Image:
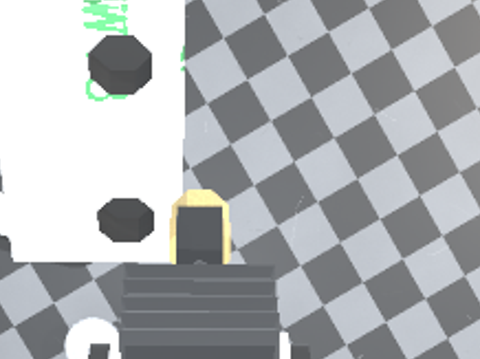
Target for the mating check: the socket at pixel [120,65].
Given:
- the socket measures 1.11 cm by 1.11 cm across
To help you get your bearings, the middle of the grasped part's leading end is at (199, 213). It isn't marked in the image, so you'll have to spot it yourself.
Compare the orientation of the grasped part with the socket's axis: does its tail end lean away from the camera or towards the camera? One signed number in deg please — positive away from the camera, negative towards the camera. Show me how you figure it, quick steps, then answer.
If it were straight, the grasped part would be seen about 36° from end-on
It's seen about 33° from end-on
Its tail end leans 36 - 33 = 3° towards the camera, so its tip points away from the camera
Final answer: -3

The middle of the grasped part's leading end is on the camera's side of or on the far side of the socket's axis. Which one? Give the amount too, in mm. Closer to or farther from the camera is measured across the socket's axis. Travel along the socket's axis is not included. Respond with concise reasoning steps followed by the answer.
Tip at (199, 213), socket at (120, 65)
Gap along the axis ≈ 12.2 mm
Pushed straight in, it lands at (197, 174)
Its miss has a component of 108.7 px away from the camera
Scale that way ≈ 4.89 px/mm
Offset = 108.7 / 4.89 = 22.2 mm
Final answer: 22.2 mm to the far side

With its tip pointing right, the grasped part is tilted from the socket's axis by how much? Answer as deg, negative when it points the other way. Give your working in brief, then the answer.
Tip at (199, 213)
30 mm back along its center line: (199, 319)
If it were straight, that would be at (205, 326)
The difference has a component of 6.2 px left
At about 6.32 px/mm, that's 6.2 / 6.32 = 1.0 mm
Its tail end leans asin(1.0 / 30) = 2° that way, so its tip points right
Final answer: 2

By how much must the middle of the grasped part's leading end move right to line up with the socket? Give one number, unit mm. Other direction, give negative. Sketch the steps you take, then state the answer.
Tip at (199, 213), socket at (120, 65)
Gap along the axis ≈ 12.2 mm
Pushed straight in, it lands at (197, 174)
Its miss has a component of 75.6 px right
Scale that way ≈ 5.58 px/mm
Offset = 75.6 / 5.58 = 13.5 mm
Final answer: -13.5

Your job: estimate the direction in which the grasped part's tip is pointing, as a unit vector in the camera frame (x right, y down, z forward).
[-0.02, -0.66, 0.75]
